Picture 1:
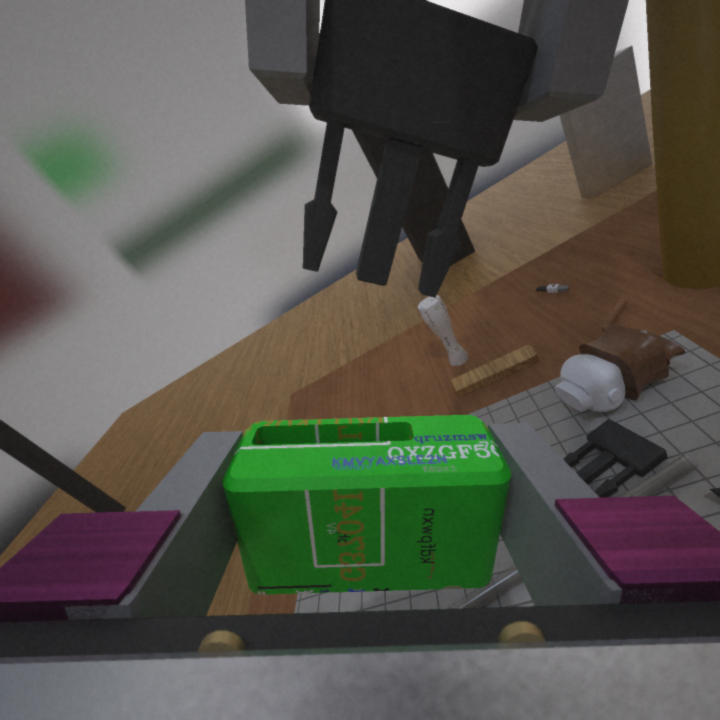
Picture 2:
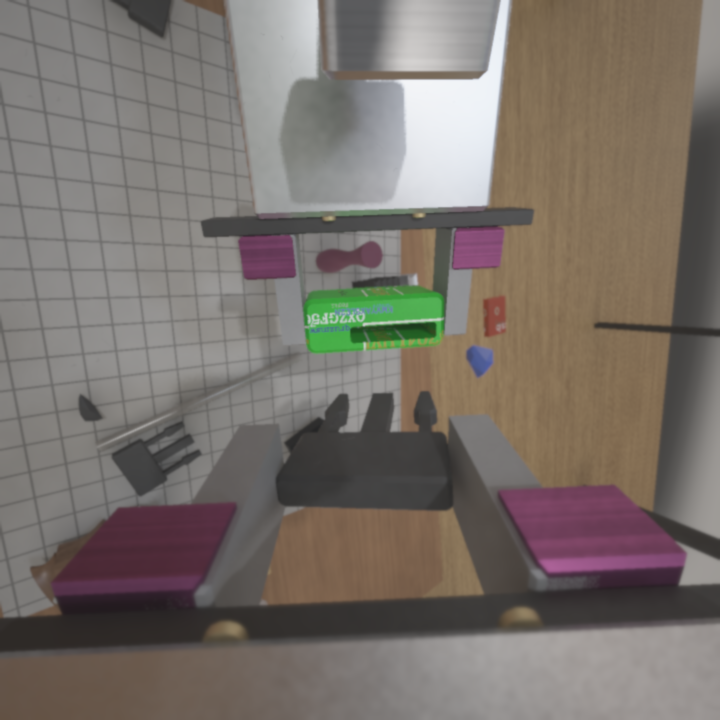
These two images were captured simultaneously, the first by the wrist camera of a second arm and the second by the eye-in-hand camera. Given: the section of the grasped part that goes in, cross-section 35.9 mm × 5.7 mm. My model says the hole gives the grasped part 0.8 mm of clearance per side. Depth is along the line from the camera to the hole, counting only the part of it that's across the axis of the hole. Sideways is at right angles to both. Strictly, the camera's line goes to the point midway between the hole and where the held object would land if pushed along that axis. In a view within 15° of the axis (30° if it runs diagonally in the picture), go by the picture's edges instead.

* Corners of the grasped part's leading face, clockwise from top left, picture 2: (338,393), (430,390), (430,406), (340,408)
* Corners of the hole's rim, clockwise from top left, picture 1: (258,426), (410,421), (414,440), (250,445)

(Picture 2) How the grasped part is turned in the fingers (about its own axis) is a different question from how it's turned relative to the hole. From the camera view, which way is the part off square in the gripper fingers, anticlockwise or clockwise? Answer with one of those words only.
anticlockwise
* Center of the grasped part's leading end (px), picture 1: (370,280)
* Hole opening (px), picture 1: (333,433)
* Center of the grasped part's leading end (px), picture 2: (383,399)
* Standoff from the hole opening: 32.1 mm
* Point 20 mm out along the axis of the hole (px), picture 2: (403,344)
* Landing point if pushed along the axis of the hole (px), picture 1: (372,395)

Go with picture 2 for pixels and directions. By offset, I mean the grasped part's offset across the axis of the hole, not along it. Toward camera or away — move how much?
10.2 mm toward the camera.

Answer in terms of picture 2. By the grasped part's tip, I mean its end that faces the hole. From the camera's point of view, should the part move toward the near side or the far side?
Toward the near side.
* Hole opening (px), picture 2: (393,332)
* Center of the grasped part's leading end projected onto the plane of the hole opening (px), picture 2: (372,370)

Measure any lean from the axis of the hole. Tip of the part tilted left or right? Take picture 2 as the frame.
Right
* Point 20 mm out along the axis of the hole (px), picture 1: (327,356)

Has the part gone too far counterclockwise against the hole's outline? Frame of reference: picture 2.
Yes

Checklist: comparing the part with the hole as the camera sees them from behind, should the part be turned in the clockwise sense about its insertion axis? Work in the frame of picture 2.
Yes

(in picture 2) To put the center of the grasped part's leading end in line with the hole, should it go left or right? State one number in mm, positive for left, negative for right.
-16.0

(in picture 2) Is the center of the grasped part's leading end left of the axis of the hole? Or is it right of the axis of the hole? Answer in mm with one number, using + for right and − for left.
-16.0
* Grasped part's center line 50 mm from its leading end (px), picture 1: (434,19)

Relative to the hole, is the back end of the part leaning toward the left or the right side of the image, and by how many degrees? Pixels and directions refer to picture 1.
Toward the right side, 15 degrees
